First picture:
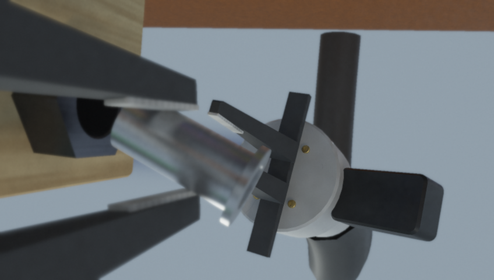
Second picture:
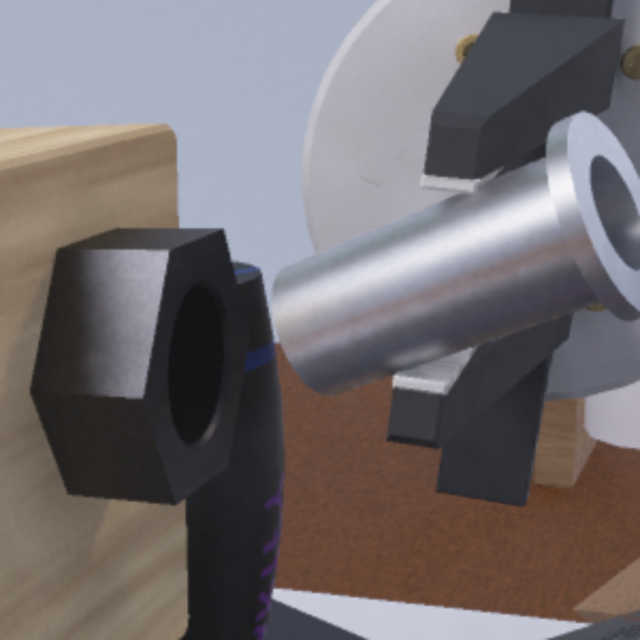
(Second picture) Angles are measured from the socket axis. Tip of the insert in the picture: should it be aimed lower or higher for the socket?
higher
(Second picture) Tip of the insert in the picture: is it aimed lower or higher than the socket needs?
lower
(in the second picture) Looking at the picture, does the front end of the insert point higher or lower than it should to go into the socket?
lower
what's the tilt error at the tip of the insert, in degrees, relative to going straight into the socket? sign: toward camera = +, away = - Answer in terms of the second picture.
-12°
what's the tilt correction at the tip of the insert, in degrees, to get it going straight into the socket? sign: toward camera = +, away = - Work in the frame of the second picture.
+12°
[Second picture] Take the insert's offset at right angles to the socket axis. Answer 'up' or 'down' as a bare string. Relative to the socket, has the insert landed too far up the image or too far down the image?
up
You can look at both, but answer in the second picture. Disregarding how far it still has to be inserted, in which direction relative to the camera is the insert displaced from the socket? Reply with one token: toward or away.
away
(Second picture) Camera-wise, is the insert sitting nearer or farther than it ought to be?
farther
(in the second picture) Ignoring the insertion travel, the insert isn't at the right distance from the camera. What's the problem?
It's too far from the camera.
